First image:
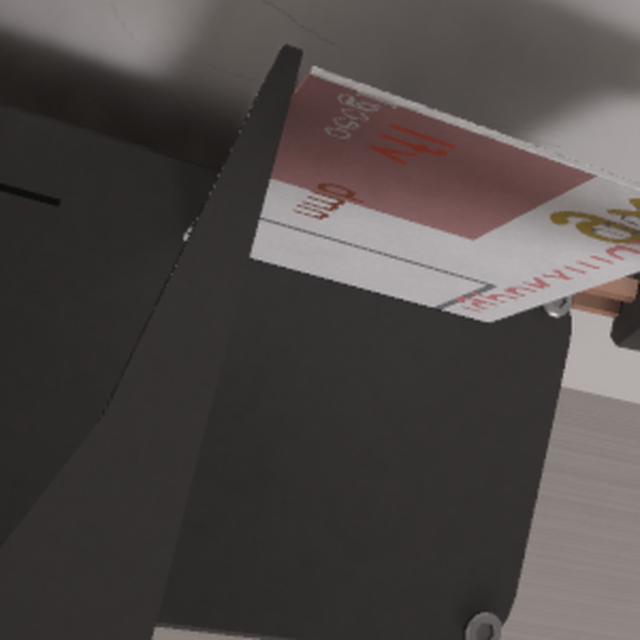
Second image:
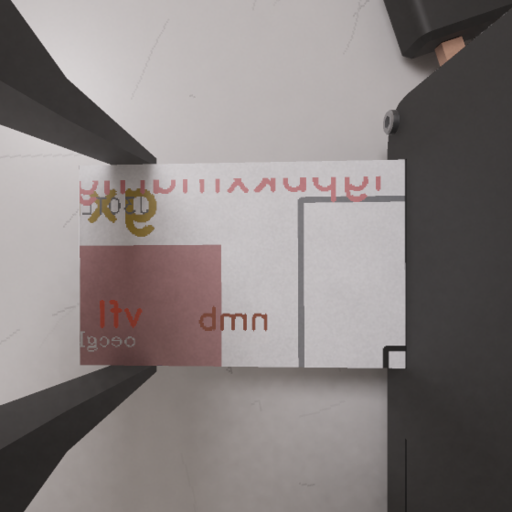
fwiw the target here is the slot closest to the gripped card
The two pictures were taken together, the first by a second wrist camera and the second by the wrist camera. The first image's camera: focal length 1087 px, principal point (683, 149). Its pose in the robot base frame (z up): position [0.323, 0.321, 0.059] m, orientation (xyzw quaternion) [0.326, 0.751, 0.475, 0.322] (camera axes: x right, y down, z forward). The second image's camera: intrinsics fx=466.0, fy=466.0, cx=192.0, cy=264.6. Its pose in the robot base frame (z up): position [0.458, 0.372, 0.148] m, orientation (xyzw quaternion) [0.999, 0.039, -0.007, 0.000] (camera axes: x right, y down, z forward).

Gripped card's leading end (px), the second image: (404, 264)
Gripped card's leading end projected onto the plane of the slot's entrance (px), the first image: (345, 281)
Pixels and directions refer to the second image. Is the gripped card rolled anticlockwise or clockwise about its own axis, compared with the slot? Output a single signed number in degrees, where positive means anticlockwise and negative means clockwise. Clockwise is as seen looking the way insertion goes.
0
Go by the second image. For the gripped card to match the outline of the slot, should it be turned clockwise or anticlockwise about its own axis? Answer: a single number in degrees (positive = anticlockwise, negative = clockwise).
0
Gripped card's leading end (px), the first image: (345, 281)
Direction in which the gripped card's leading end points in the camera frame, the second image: [1.00, 0.00, -0.06]
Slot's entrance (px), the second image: (405, 263)
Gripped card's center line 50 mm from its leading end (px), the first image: (444, 223)
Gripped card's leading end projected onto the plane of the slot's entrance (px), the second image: (405, 264)
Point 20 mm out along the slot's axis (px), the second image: (328, 263)
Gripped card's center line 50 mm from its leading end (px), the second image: (212, 264)
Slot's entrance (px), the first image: (345, 281)
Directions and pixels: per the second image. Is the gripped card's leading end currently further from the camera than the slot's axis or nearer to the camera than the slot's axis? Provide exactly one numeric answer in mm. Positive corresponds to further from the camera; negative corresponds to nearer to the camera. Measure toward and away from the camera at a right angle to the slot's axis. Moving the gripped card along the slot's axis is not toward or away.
0.1
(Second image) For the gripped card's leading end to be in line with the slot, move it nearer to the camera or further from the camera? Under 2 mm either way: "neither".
neither
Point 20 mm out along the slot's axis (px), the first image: (378, 268)
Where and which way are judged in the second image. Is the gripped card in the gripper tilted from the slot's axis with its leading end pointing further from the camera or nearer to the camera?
Nearer
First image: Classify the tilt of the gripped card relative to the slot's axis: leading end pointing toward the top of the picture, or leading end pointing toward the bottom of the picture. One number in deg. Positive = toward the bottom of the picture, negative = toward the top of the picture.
2
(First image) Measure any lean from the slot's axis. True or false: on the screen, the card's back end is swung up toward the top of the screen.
True
